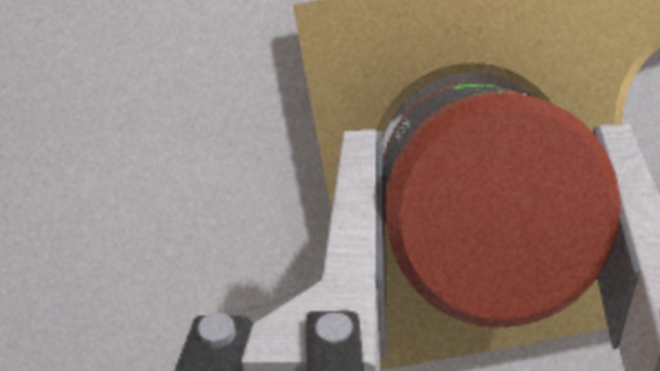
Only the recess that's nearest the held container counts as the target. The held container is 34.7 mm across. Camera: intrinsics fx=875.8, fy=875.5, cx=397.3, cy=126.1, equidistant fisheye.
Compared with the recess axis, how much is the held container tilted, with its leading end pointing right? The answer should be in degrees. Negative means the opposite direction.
-1.3

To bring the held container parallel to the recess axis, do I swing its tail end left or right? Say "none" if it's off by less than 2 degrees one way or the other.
none

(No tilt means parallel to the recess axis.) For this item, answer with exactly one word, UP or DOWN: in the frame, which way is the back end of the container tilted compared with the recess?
UP

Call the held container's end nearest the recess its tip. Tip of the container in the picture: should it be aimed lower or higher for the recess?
higher

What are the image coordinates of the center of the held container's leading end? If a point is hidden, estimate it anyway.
[470, 172]

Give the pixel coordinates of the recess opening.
[471, 164]

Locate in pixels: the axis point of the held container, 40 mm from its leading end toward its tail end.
[502, 209]

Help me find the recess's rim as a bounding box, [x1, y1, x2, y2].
[380, 72, 561, 252]

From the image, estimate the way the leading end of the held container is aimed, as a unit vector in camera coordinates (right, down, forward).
[-0.04, -0.08, 1.00]
